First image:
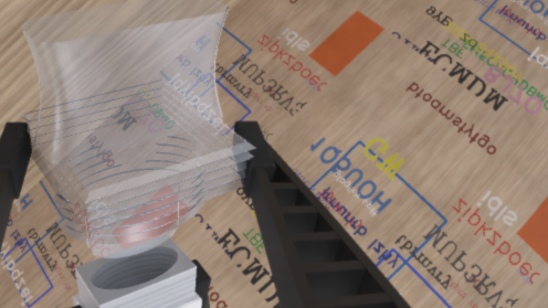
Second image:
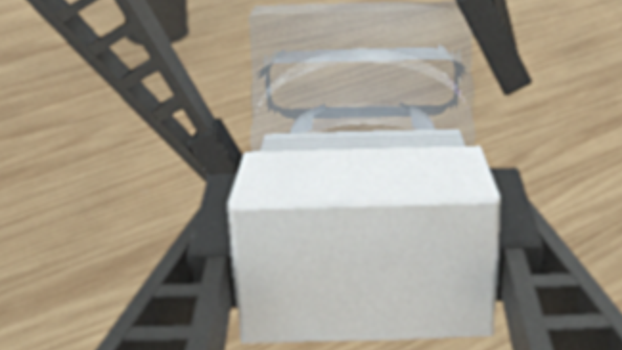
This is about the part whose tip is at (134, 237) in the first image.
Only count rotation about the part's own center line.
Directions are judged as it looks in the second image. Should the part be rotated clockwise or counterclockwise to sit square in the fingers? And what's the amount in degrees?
Counterclockwise, 27 degrees
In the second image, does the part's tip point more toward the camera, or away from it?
Toward
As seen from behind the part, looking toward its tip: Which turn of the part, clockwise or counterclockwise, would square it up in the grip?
Clockwise
